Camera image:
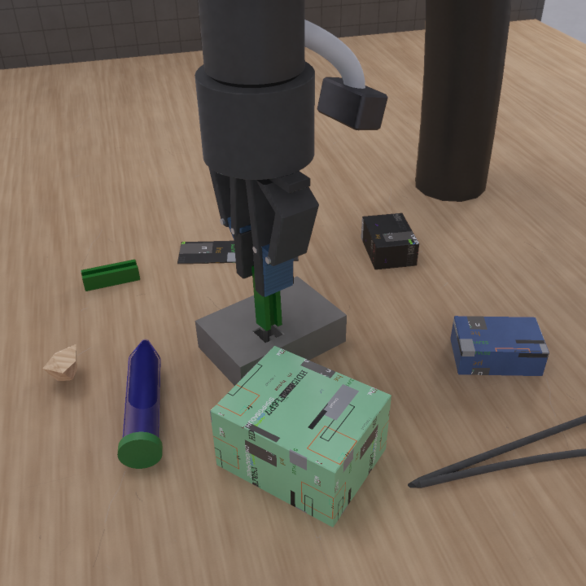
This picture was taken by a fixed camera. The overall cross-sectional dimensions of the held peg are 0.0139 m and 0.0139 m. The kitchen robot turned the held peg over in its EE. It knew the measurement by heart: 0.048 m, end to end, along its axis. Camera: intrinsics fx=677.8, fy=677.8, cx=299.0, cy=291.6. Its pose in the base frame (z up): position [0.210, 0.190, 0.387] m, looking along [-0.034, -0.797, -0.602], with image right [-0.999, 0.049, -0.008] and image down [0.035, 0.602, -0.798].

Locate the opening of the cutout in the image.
(268, 332)
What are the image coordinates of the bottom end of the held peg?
(269, 324)
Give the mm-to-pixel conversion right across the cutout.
1.3
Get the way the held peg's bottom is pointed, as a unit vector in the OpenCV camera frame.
[0.04, 0.88, 0.48]
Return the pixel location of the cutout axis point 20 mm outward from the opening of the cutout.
(267, 311)
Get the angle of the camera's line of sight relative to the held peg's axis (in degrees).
59°
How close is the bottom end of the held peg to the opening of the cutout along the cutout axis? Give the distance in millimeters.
8.3 mm
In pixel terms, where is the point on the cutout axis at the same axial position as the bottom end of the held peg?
(267, 323)
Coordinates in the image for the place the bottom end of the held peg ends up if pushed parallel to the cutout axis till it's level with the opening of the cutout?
(269, 333)
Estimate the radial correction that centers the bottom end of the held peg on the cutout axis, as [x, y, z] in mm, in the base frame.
[1.0, -1.1, 0.0]
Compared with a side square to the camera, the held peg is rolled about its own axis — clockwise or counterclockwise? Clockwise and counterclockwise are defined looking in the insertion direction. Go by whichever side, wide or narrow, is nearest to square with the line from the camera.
Counterclockwise
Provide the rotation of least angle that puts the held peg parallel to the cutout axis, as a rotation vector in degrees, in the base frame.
[-9, -1, 0]
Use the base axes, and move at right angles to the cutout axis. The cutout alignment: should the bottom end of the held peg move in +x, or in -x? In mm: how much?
+x, 1.0 mm
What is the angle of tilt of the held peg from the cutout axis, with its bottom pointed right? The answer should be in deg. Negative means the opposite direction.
1
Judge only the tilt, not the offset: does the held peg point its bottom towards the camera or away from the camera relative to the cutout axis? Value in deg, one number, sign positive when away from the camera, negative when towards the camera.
-9
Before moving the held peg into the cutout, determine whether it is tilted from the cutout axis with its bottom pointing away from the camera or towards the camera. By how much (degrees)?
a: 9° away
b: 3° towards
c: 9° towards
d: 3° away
c
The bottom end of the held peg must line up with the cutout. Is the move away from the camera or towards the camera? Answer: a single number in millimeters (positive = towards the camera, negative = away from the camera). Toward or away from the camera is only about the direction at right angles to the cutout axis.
-1.1
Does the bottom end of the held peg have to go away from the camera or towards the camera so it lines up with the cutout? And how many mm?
Away, 1.1 mm
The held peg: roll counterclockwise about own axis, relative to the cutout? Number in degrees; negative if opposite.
-1
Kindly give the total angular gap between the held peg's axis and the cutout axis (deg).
9°
